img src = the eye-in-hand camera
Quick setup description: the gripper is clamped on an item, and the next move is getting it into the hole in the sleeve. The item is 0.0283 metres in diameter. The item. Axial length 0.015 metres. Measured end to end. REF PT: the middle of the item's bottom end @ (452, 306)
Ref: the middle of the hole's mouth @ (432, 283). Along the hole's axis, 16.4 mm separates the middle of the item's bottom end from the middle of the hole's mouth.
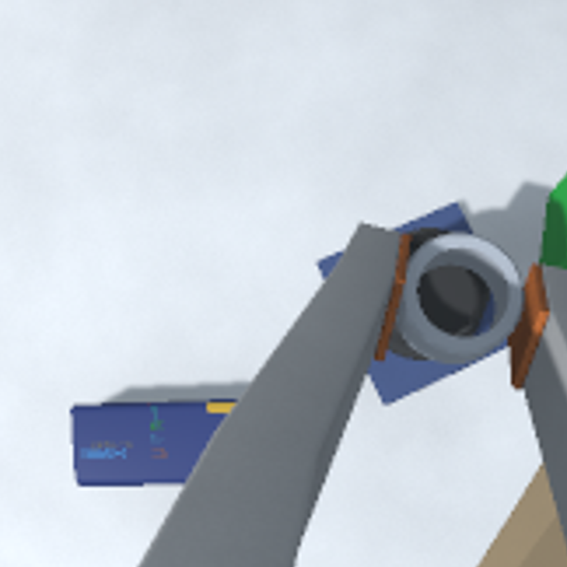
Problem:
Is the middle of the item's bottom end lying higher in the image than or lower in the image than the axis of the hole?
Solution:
lower
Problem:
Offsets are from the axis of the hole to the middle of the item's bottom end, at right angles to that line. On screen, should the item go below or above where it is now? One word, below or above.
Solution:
above
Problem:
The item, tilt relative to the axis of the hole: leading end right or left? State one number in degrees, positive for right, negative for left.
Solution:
-1
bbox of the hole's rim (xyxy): [377, 231, 486, 337]
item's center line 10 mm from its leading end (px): (459, 296)
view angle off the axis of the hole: 14°
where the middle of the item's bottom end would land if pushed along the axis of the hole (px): (442, 317)
